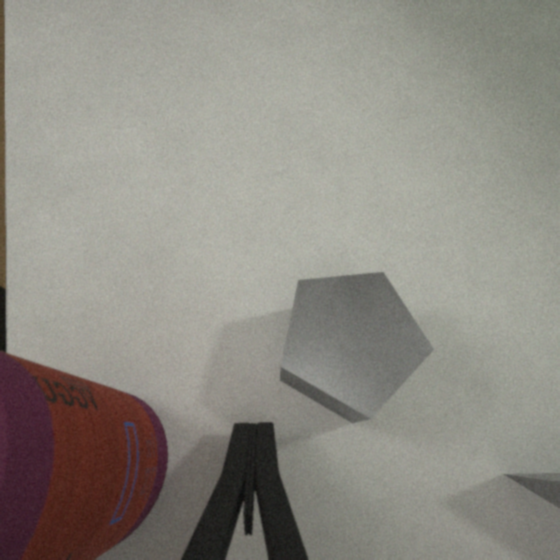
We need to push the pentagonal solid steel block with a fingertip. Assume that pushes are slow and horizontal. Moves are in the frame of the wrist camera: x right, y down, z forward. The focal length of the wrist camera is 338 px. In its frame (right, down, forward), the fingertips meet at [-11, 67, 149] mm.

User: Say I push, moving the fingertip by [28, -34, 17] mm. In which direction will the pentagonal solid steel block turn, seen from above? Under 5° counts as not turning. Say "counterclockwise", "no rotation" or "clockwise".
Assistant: clockwise
